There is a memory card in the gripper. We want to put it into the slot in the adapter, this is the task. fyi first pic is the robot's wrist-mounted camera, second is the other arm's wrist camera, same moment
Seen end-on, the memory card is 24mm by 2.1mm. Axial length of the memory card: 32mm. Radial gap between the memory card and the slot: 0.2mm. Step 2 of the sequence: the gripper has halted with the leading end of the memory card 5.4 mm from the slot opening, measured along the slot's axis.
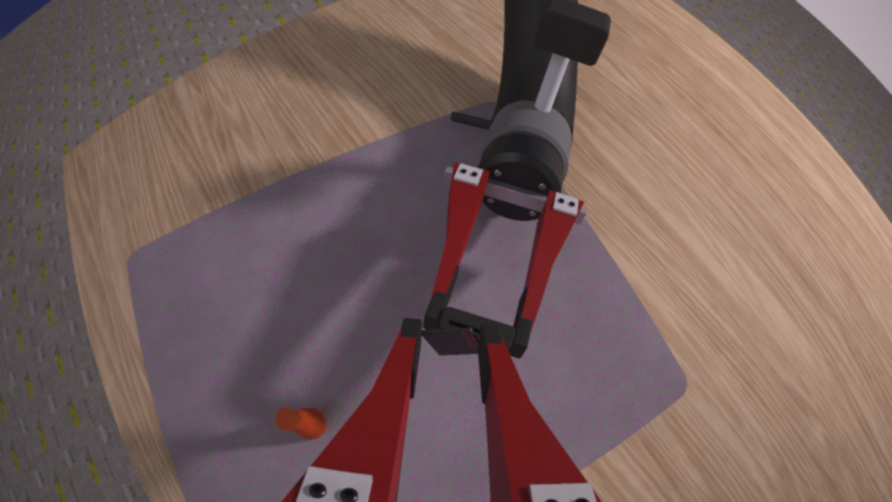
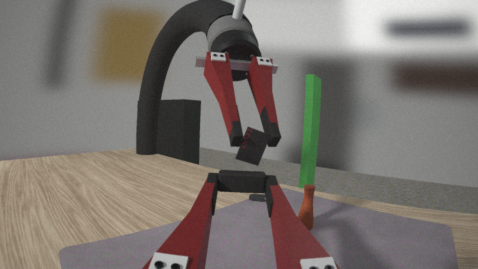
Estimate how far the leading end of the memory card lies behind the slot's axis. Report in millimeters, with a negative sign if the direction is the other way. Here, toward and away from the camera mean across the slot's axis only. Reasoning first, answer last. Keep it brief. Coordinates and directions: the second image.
The second image: leading end at (246, 162), slot at (246, 172)
The first image: leading end at (461, 353), slot at (470, 328)
Let g be the gap along the axis, d the offset away from the second image's camera, and s the offset to the right in the second image
s ≈ -0.4 mm
In the second image it looks 9.4 mm out along the axis: 0.96 g + 0.26 d = 9.4
In the first image it looks -13.7 mm out along the axis: 0.28 g - 0.96 d + 0.02 s = -13.7
Solving: g = 5.5 mm, d = 15.9 mm
Final answer: 15.9
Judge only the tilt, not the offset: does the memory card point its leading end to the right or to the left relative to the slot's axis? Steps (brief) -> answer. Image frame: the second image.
Leading end at (246, 162)
30 mm back along its center line: (258, 132)
If it were straight, that would be at (248, 130)
The difference has a component of 10.4 px to the right
At about 1.08 px/mm, that's 10.4 / 1.08 = 9.6 mm
Its back end leans asin(9.6 / 30) = 19° that way, so its leading end points to the left
Final answer: left
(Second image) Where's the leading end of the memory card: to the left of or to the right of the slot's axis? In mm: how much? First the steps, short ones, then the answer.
Leading end at (246, 162), slot at (246, 172)
Gap along the axis ≈ 5.4 mm
Pushed straight in, it lands at (246, 167)
Its miss has a component of 0.5 px to the left
Scale that way ≈ 1.09 px/mm
Offset = 0.5 / 1.09 = 0.5 mm
Final answer: left, 0.5 mm
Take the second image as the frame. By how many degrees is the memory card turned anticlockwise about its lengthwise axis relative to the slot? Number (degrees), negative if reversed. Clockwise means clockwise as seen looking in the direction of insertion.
16
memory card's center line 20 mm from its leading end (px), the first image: (452, 340)
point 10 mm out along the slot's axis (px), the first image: (471, 323)
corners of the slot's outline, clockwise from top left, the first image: (449, 319), (492, 332), (490, 337), (448, 323)
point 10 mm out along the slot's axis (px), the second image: (247, 161)
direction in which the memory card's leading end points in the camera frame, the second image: [-0.37, 0.92, 0.11]
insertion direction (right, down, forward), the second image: [-0.05, 0.99, 0.10]
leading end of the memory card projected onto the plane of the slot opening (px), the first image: (460, 355)
